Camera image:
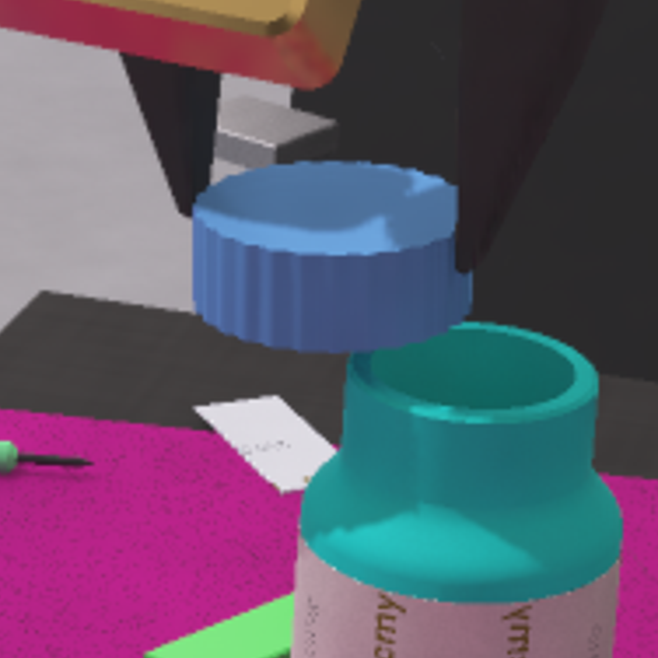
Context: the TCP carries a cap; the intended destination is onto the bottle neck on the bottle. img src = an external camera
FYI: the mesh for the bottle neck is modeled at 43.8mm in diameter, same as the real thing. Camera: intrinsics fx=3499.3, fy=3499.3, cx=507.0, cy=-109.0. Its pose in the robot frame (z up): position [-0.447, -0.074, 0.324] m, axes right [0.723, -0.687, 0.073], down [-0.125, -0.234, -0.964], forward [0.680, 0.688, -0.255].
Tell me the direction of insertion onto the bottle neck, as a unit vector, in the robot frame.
[0.00, 0.00, -1.00]

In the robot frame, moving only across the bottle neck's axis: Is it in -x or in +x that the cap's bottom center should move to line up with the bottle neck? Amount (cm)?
+x, 1.4 cm

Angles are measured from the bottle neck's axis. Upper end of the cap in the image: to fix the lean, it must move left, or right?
right

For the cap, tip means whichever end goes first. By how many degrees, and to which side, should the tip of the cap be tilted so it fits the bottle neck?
3° to the left

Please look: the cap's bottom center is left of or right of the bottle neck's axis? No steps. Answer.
left

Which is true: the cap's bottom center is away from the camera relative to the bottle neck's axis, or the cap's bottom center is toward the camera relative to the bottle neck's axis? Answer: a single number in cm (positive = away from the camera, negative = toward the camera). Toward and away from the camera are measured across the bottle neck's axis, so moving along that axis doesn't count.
0.7

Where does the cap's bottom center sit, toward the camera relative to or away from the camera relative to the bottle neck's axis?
away

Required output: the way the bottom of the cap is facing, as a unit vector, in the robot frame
[0.03, -0.04, -1.00]

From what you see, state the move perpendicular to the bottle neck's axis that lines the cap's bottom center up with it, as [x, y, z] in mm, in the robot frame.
[13.6, -22.2, 0.0]

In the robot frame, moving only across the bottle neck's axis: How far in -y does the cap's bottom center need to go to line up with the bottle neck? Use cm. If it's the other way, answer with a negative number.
2.2

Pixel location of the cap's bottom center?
[332, 300]

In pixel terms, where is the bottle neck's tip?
[473, 367]

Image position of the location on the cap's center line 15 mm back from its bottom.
[334, 219]

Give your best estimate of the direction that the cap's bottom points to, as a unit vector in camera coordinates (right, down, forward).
[-0.03, 0.97, 0.25]

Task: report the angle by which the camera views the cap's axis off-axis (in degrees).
69°

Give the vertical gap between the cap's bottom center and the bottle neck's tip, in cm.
0.8 cm

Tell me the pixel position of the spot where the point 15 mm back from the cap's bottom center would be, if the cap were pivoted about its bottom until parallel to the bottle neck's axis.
[338, 219]

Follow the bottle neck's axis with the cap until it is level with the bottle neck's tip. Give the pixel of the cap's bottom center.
[330, 343]

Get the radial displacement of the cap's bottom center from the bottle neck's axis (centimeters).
2.6 cm
